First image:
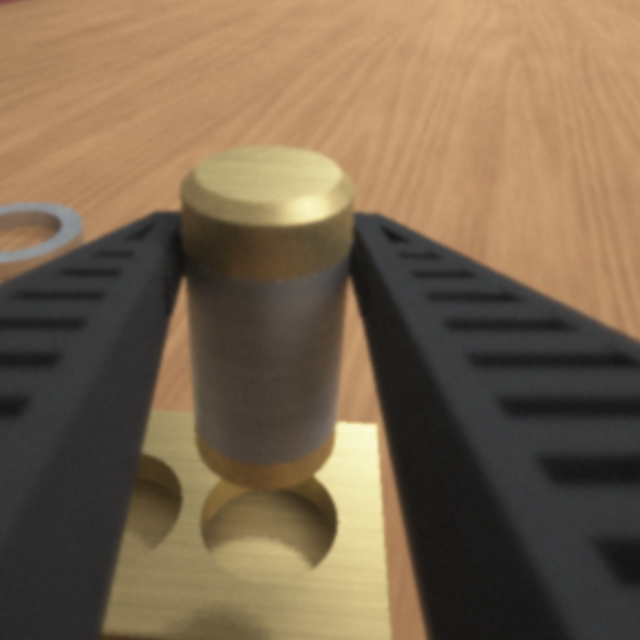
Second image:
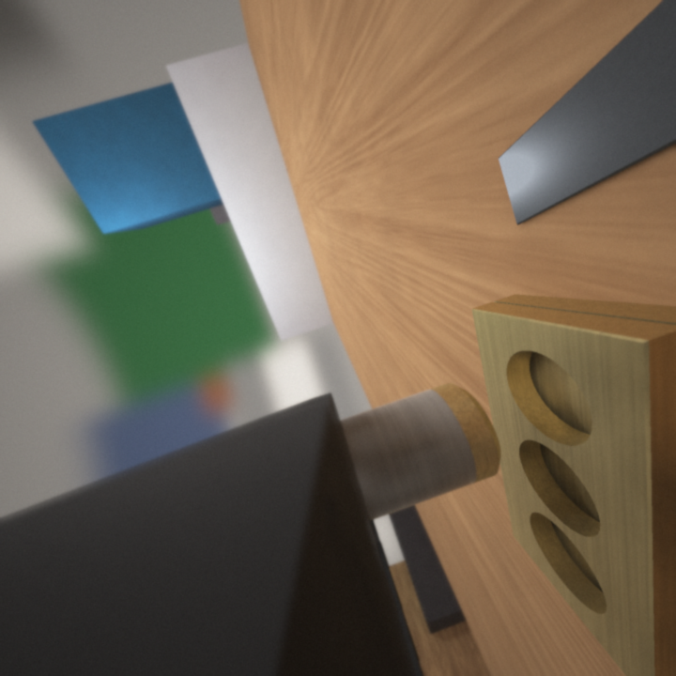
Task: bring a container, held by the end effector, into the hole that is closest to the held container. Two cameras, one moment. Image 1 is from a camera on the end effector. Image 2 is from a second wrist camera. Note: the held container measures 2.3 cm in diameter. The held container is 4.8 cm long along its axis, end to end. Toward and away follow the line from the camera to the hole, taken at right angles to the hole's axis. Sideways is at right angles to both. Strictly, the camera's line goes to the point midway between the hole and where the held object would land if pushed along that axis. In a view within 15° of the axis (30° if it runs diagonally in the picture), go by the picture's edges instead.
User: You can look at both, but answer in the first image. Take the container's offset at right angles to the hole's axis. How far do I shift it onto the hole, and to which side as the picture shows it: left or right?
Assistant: 0.8 mm to the right
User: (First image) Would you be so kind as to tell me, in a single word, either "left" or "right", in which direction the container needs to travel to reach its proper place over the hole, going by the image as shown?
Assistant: right
